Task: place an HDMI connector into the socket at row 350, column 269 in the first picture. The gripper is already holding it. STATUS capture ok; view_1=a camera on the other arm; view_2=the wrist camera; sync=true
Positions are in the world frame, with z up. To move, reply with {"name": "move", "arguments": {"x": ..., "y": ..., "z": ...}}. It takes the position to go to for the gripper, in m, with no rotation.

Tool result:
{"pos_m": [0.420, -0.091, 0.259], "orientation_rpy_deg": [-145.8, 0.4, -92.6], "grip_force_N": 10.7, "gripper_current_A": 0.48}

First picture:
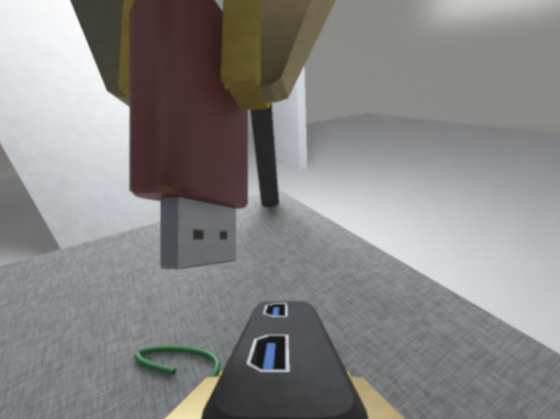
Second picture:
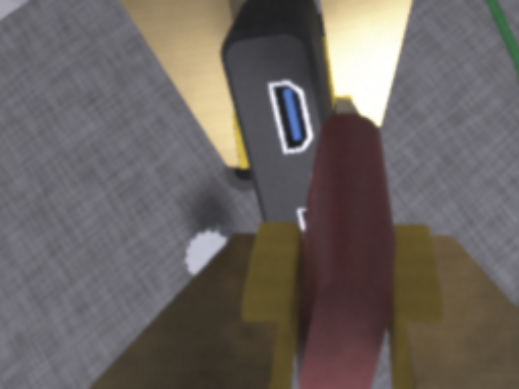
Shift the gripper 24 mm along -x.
{"name": "move", "arguments": {"x": 0.396, "y": -0.091, "z": 0.259}}

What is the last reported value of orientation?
[-145.8, 0.4, -92.6]
